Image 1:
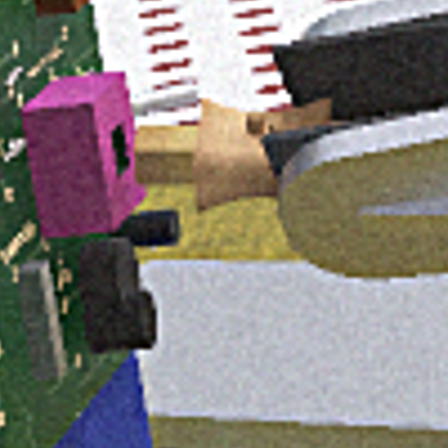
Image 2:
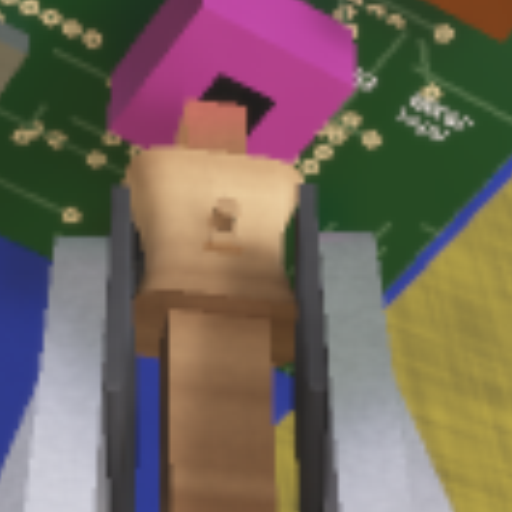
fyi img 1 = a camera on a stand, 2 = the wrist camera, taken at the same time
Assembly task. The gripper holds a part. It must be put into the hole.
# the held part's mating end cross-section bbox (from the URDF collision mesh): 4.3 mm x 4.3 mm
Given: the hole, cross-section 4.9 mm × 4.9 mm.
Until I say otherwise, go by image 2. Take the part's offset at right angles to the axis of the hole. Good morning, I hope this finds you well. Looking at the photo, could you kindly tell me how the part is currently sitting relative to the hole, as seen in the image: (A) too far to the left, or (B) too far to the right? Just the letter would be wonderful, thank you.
A

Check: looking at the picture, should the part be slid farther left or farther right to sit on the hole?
Farther right

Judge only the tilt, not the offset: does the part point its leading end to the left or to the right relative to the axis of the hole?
Left

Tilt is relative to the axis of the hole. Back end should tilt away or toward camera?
toward

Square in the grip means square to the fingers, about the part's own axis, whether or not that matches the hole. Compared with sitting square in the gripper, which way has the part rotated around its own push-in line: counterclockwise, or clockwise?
It has rotated clockwise, by 12 degrees.

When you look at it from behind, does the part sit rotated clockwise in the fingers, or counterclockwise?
clockwise

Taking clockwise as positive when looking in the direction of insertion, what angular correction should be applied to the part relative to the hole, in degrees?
21°

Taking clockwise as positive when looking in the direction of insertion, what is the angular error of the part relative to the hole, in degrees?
-21°
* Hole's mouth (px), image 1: [120, 149]
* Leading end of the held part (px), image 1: [136, 155]
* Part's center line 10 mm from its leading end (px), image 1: [237, 154]
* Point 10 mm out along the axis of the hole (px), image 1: [217, 138]
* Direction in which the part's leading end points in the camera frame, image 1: [-1.00, 0.00, 0.01]
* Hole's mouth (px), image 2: [230, 109]
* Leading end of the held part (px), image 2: [210, 121]
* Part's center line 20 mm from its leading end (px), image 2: [214, 344]
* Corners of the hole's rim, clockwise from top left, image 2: [220, 72], [276, 101], [239, 146], [184, 117]
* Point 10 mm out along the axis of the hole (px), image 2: [228, 195]
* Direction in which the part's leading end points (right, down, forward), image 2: [0.03, -0.81, 0.59]
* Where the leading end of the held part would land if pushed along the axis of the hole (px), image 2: [210, 104]
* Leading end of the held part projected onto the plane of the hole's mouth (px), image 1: [117, 157]
